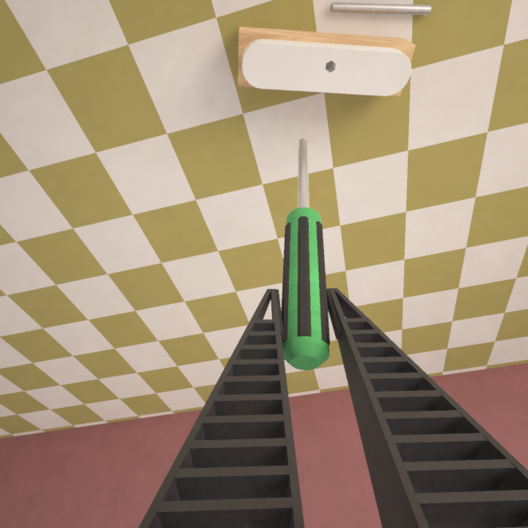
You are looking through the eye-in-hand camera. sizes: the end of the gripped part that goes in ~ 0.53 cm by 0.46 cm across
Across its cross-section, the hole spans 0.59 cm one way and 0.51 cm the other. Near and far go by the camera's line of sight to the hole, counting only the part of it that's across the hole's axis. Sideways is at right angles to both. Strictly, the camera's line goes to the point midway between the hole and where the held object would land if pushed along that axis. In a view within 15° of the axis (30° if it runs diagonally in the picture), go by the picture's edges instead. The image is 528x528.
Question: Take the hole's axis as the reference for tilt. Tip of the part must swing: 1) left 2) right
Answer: 1

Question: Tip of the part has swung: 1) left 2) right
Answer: 2

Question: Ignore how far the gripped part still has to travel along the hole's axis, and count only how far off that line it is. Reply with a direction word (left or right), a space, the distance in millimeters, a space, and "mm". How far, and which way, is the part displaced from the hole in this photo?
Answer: left 28.5 mm

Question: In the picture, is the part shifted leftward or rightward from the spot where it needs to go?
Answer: It's shifted leftward.

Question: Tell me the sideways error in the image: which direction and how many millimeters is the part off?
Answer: Left, 28.5 mm

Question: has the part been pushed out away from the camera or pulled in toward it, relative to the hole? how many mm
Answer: pushed out away from the camera, 27.7 mm

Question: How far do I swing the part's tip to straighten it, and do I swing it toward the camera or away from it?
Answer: 2°, away from the camera
